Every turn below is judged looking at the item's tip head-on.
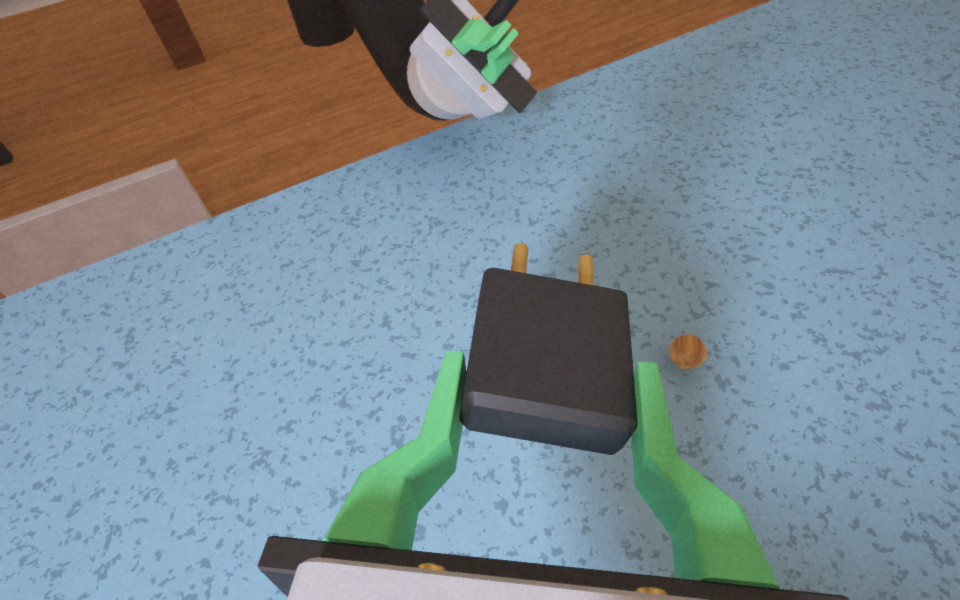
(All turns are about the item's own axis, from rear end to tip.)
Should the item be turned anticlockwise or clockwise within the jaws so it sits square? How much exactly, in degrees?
Clockwise, 11°
